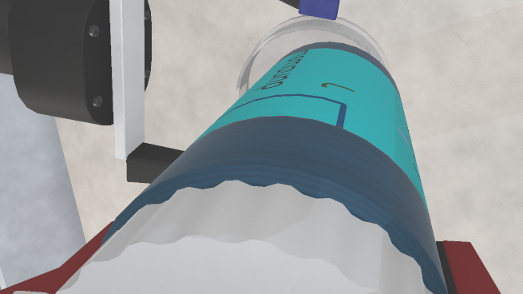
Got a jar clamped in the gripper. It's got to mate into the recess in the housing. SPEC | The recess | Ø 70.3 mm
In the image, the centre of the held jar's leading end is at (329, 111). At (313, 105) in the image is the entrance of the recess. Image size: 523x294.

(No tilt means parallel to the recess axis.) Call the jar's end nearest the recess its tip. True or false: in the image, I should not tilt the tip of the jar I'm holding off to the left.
False
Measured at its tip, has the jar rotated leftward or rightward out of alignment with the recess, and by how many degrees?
Rightward, 2°
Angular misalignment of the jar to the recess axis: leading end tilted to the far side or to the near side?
far side
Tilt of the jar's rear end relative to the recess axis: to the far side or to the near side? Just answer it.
near side
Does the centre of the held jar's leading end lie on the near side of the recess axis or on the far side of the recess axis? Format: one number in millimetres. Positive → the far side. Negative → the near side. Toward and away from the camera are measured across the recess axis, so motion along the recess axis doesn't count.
-2.4
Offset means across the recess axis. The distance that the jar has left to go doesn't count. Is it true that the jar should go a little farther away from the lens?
Yes
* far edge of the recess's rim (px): (299, 168)
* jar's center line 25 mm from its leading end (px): (322, 134)
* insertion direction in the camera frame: [0.06, -0.35, 0.94]
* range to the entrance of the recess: 17.6 cm
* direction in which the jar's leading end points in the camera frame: [0.10, -0.30, 0.95]
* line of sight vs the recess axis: 23°
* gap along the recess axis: 8.5 mm
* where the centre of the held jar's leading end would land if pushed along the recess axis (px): (330, 104)
